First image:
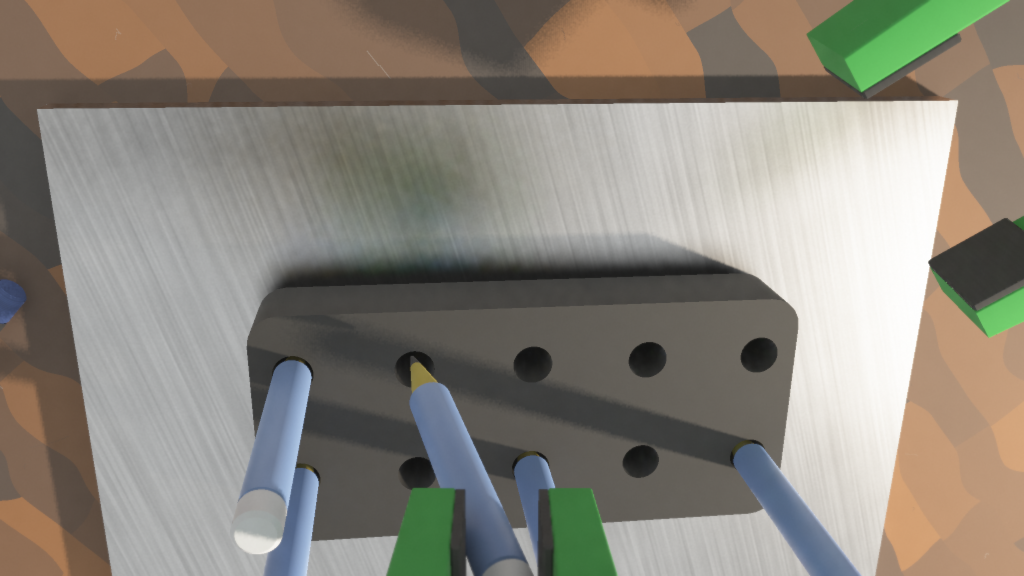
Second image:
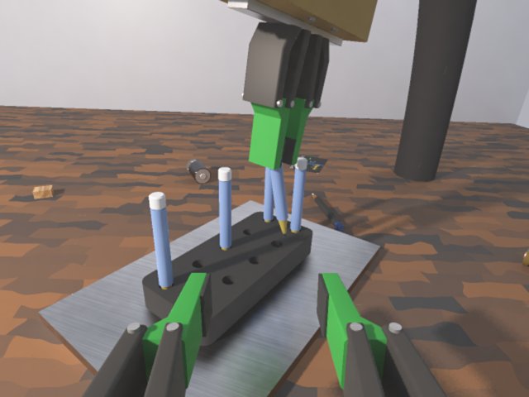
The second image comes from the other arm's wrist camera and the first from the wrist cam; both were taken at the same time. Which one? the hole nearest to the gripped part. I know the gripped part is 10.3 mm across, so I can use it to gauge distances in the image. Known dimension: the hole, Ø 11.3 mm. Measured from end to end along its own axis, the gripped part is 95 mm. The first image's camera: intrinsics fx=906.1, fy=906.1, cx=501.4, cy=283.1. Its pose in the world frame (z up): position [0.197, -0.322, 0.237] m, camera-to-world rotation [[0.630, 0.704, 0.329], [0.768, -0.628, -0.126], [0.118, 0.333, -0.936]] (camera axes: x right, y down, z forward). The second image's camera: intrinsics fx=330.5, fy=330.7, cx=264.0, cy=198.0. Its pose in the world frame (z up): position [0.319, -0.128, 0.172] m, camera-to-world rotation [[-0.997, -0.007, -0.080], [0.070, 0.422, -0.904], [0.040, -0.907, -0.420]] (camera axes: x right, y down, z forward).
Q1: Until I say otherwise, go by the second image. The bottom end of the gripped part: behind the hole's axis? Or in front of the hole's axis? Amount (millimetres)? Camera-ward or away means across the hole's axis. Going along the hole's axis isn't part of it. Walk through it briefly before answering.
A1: The second image: leading end at (285, 237), hole at (276, 243)
The first image: leading end at (412, 357), hole at (414, 369)
Let g be the gap along the axis, d the offset away from the second image's camera, and s the offset to the right in the second image
s ≈ 7.2 mm
In the second image it looks 6.1 mm out along the axis: 0.84 g + 0.54 d - 0.01 s = 6.1
In the first image it looks -0.4 mm across the axis (right is positive): -0.87 d - 0.48 s = -0.4
Solving: g = 9.6 mm, d = -3.5 mm
Answer: In front, 3.5 mm
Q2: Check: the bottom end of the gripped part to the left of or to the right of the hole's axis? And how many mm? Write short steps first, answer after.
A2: Leading end at (285, 237), hole at (276, 243)
Gap along the axis ≈ 9.5 mm
Pushed straight in, it lands at (284, 246)
Its miss has a component of 7.8 px to the right
Scale that way ≈ 1.08 px/mm
Offset = 7.8 / 1.08 = 7.2 mm
Answer: Right, 7.2 mm
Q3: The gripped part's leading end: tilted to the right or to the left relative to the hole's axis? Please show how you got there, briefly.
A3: Leading end at (285, 237)
50 mm back along its center line: (278, 189)
If it were straight, that would be at (289, 187)
The difference has a component of 9.8 px to the left
At about 1.19 px/mm, that's 9.8 / 1.19 = 8.2 mm
Its tail end leans asin(8.2 / 50) = 9° that way, so its leading end points to the right
Answer: Right
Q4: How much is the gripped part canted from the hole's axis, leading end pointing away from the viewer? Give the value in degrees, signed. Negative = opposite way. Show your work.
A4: If it were straight, the gripped part would be seen about 59° from end-on
It's seen about 53° from end-on
Its tail end leans 59 - 53 = 6° toward the viewer, so its leading end points away from the viewer
Answer: 6
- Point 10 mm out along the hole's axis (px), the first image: (415, 385)
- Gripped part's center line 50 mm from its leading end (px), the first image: (457, 466)
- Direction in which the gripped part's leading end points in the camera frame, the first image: [-0.28, -0.40, 0.87]
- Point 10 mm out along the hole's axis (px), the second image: (277, 234)
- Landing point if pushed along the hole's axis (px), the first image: (411, 343)
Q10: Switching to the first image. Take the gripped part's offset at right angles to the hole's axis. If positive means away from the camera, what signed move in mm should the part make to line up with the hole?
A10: +8.0 mm
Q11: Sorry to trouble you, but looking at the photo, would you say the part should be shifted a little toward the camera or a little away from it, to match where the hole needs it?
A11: away
